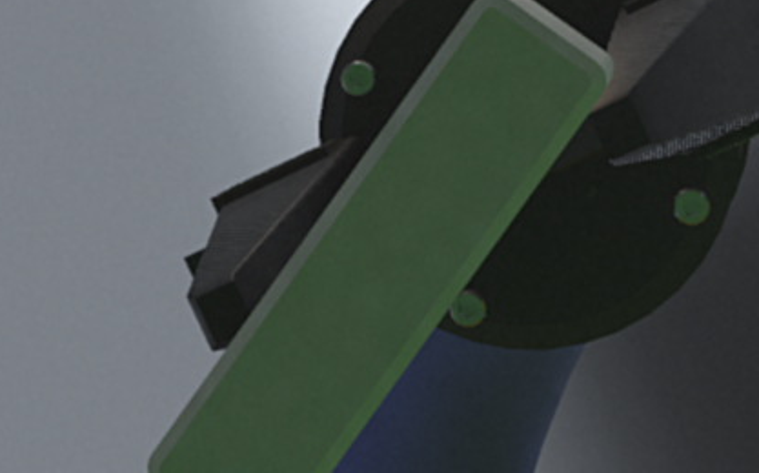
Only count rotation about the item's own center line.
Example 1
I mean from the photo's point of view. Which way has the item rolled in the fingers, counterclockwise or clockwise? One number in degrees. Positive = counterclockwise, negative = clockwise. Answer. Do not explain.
+29
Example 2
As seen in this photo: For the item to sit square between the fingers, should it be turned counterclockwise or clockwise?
Clockwise
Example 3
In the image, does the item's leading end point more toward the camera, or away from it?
Toward
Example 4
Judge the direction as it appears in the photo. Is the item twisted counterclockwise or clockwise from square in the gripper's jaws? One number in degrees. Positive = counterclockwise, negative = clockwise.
+29
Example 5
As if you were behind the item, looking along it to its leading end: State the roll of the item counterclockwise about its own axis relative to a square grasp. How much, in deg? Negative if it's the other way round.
-29
